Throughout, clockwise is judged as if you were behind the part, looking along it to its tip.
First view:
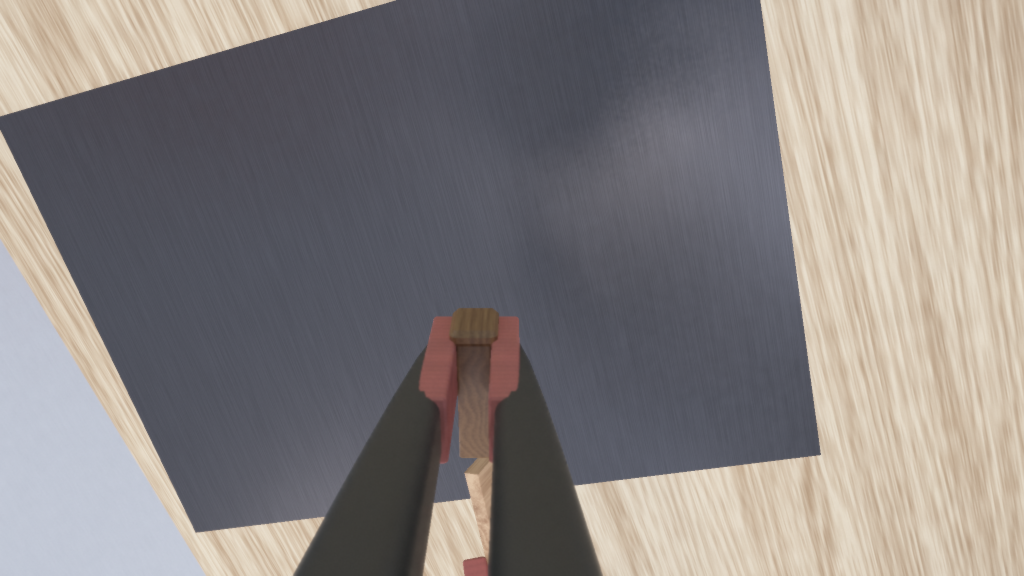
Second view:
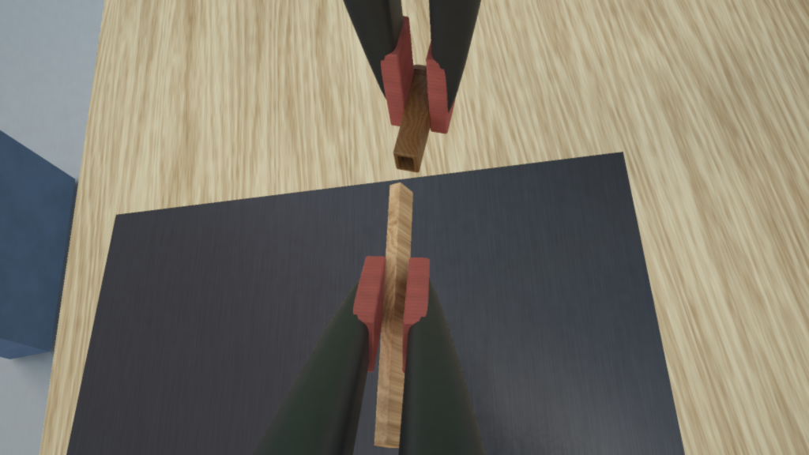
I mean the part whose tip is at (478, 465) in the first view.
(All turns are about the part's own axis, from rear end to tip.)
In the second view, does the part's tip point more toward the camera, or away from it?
away

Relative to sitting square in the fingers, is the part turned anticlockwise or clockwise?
anticlockwise
